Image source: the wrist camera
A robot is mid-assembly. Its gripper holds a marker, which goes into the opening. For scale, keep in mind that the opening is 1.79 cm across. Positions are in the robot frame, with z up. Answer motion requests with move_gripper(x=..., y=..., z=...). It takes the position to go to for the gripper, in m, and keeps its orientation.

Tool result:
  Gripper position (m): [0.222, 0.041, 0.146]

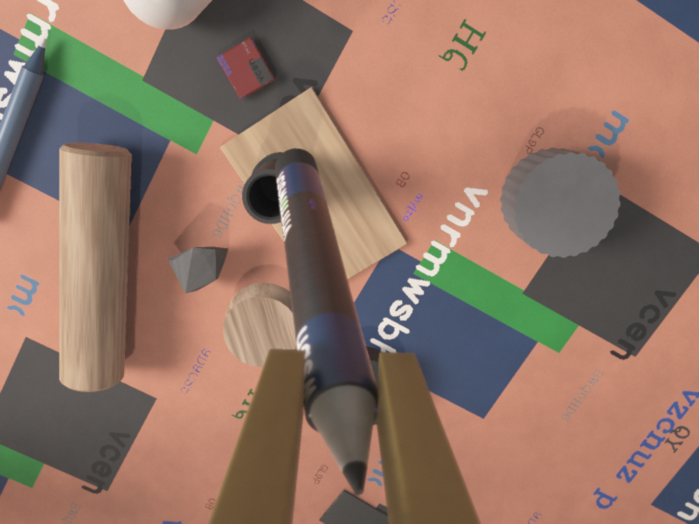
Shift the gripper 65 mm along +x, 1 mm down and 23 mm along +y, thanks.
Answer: move_gripper(x=0.287, y=0.064, z=0.145)
